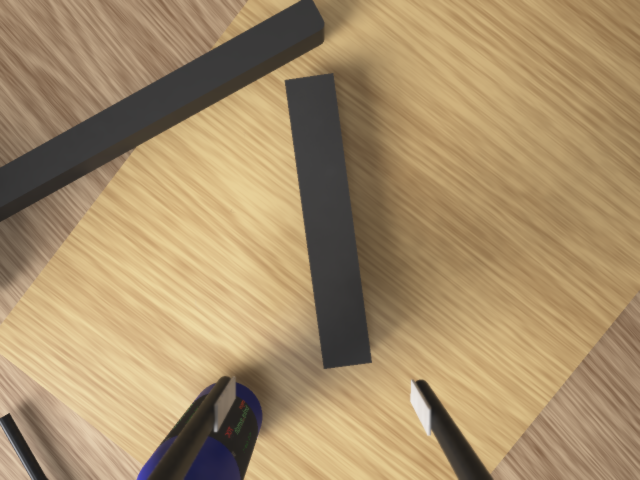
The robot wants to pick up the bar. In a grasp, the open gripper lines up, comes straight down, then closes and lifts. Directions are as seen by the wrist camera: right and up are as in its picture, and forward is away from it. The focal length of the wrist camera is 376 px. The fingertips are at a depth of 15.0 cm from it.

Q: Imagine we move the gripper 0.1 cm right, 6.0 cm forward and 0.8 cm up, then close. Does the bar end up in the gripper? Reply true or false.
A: true

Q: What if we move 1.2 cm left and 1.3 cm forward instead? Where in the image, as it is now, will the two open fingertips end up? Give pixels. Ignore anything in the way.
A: (214, 375) and (375, 378)

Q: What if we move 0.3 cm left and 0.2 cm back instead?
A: (227, 389) and (405, 392)

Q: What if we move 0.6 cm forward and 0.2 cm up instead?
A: (238, 377) and (407, 380)

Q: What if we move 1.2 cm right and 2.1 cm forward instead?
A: (271, 369) and (425, 371)
